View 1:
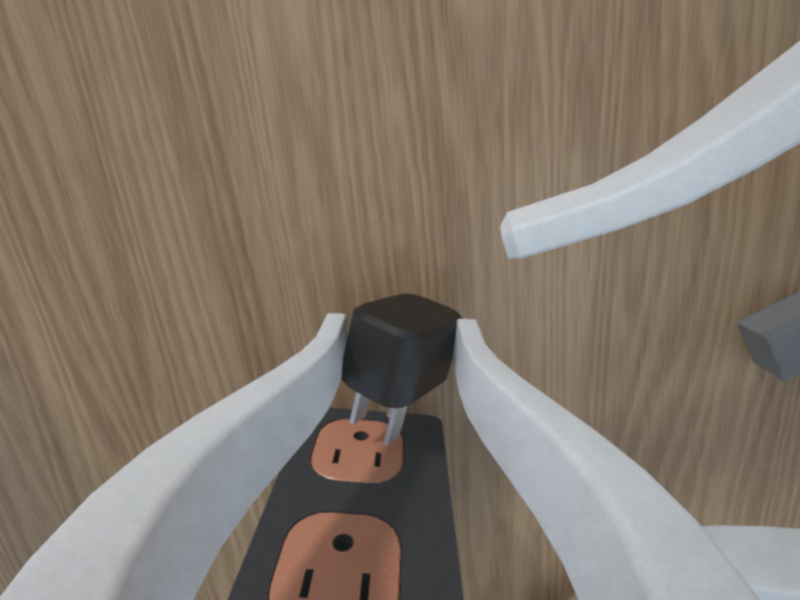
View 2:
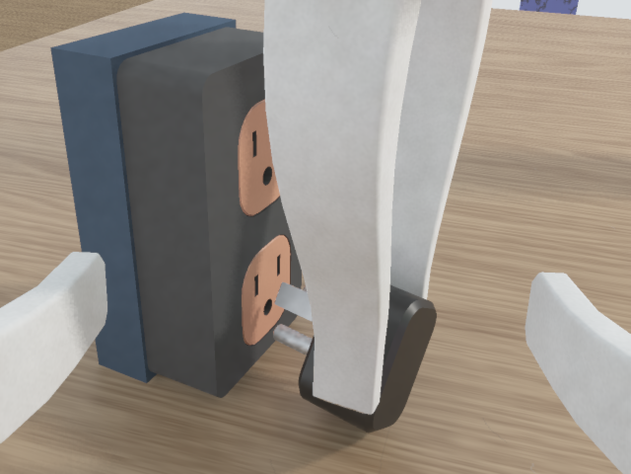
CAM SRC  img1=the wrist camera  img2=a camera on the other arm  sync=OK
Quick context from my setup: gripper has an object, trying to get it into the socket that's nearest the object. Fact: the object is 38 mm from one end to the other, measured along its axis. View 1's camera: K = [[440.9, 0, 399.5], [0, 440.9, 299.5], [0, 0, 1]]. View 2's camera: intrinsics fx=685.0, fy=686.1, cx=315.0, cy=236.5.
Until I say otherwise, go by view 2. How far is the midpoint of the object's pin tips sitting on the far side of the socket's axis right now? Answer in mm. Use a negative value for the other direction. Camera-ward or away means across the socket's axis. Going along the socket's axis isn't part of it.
-6

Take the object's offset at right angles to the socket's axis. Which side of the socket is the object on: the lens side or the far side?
the lens side

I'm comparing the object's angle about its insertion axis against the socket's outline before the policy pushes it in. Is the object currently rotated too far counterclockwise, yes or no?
No.

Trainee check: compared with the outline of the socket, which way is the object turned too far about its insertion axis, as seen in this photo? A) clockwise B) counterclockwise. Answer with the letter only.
A

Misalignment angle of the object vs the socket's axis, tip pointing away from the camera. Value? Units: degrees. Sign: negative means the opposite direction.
6

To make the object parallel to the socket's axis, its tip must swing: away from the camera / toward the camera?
toward

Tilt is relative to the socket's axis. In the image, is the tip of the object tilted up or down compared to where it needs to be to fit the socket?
up

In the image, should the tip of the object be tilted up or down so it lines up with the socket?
down

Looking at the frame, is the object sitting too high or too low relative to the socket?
Too low

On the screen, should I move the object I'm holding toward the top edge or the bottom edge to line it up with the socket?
top
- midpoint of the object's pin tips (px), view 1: (383, 424)
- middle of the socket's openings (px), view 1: (359, 447)
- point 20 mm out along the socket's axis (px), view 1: (362, 392)
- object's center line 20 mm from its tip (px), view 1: (398, 367)
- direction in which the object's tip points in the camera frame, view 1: [-0.23, 0.93, 0.30]
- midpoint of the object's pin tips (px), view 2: (284, 311)
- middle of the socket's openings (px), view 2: (267, 290)
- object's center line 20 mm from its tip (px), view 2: (344, 339)
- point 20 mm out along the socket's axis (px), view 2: (330, 309)
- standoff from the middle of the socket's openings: 9 mm
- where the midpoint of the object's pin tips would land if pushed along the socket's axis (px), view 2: (255, 302)
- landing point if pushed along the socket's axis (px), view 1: (381, 449)
